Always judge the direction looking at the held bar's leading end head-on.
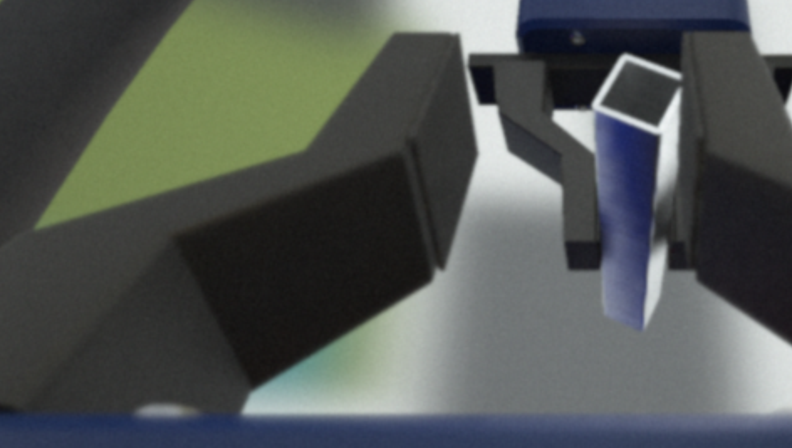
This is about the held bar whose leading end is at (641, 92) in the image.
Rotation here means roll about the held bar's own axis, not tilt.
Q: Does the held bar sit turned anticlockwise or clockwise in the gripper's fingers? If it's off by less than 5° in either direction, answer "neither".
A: Clockwise
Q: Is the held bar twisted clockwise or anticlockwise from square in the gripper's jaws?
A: Clockwise
